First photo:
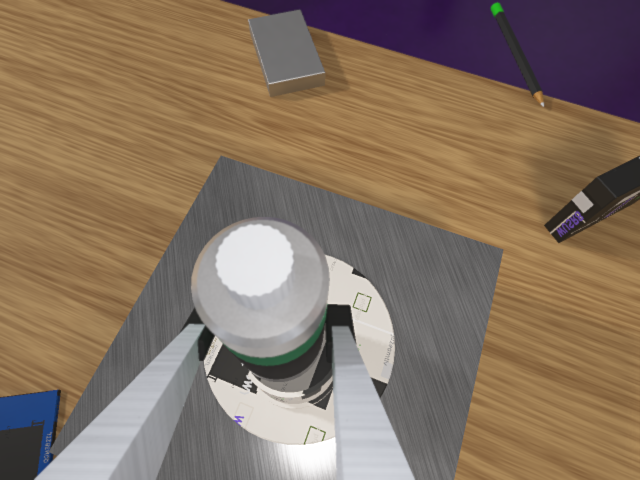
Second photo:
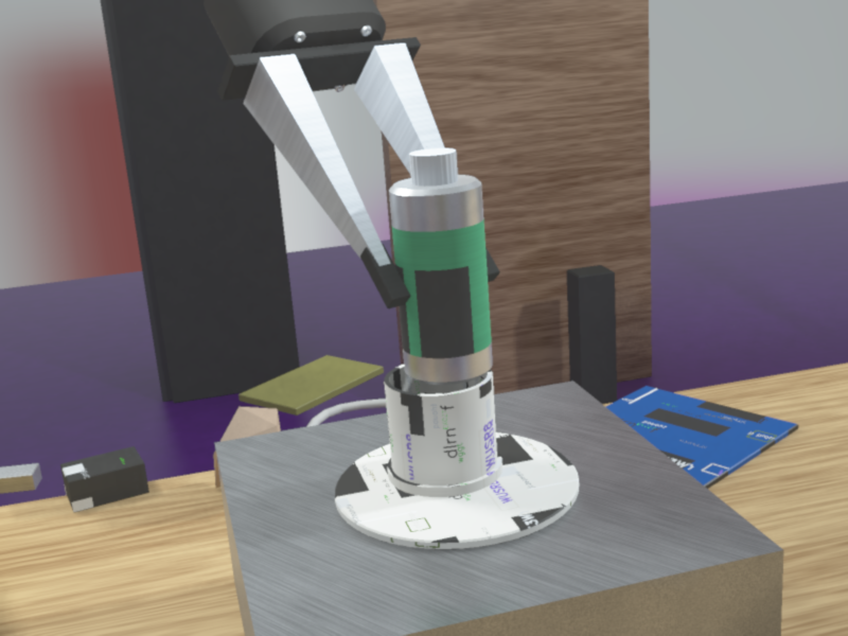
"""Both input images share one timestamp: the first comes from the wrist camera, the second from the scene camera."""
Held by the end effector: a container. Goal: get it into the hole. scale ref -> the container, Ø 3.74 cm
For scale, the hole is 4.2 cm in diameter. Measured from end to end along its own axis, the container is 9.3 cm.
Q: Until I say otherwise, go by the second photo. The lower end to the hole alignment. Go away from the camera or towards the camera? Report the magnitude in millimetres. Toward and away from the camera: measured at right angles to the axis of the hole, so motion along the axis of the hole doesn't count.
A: Towards, 1.5 mm

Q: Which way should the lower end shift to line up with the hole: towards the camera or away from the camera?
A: Towards

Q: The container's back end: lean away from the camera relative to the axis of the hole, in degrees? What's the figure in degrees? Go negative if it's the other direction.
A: 0

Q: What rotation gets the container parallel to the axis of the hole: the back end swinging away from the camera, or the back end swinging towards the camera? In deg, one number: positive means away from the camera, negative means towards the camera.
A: 0

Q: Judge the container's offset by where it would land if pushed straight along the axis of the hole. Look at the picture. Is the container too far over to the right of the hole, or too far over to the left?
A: right

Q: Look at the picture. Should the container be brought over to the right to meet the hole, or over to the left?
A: left

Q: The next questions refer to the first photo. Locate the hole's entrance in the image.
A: (290, 341)

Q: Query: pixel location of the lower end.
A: (280, 337)

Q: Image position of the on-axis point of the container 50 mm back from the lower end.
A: (270, 306)

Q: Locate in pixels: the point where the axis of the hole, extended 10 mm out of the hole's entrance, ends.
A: (289, 337)

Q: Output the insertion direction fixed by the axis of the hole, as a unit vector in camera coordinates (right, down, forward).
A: [-0.01, 0.42, 0.91]

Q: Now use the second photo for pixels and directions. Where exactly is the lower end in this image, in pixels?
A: (448, 370)

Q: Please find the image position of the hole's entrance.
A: (438, 375)

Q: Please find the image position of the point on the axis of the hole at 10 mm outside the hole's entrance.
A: (436, 353)

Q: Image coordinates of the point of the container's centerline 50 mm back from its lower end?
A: (440, 256)

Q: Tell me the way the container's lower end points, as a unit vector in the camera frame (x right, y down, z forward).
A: [0.08, 0.95, 0.29]

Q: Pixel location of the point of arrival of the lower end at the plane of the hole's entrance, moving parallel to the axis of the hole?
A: (449, 373)

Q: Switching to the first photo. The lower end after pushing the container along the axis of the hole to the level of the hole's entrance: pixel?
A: (280, 338)

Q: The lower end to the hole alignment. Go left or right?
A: Right

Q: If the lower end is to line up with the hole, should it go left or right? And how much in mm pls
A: Right, 4.7 mm
